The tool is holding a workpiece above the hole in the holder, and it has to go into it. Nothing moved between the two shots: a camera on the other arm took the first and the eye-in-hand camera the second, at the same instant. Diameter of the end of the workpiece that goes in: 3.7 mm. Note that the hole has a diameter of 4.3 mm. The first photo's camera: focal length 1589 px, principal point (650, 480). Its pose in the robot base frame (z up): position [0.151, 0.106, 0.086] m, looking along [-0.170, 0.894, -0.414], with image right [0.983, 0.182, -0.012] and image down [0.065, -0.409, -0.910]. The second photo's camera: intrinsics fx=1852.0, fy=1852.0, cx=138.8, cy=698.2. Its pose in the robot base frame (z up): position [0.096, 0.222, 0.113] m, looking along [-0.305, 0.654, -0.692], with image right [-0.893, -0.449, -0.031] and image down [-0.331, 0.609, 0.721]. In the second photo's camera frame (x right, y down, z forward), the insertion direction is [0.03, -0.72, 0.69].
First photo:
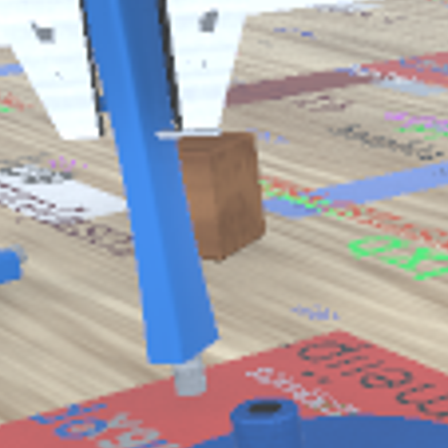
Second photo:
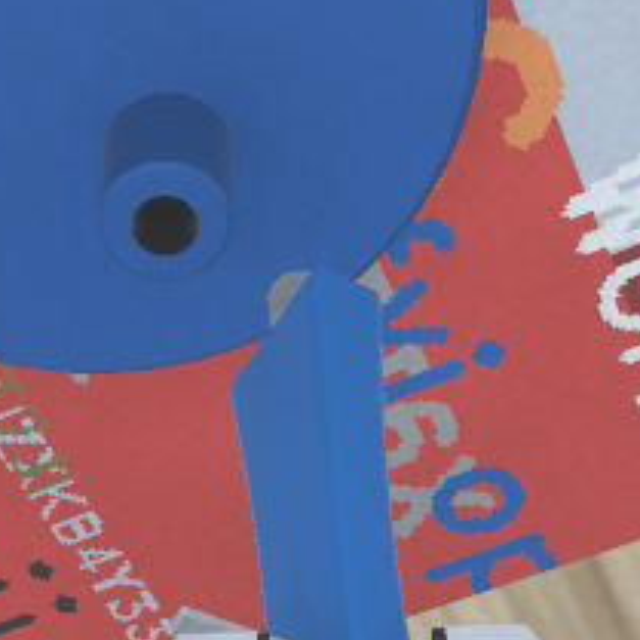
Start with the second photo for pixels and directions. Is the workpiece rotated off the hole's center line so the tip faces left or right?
left

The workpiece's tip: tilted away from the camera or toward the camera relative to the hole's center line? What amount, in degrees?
3 degrees toward

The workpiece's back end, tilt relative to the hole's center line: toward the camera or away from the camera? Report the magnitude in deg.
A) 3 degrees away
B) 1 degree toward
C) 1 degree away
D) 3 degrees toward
A

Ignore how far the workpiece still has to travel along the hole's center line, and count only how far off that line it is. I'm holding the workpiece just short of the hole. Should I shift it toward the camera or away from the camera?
I should shift it toward the camera.

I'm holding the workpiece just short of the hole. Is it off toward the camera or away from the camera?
It's off away from the camera.

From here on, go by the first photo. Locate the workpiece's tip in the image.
(192, 391)

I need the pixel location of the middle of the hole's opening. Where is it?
(264, 408)

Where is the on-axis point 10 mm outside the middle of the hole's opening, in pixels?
(255, 331)

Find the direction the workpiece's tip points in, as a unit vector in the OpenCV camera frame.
[0.07, 0.93, 0.37]

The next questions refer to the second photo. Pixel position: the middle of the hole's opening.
(165, 226)

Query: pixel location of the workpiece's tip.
(298, 294)

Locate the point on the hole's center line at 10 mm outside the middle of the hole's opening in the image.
(161, 319)

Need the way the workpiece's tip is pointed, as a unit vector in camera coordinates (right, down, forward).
[-0.01, -0.76, 0.65]

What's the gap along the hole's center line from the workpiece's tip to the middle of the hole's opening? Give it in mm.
2.0 mm

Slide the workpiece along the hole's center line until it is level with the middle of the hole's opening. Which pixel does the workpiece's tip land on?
(297, 276)

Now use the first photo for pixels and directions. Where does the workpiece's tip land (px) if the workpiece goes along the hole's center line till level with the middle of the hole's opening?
(194, 406)

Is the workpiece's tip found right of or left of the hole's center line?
left

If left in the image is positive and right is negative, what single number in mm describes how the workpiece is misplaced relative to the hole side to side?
+8.4 mm
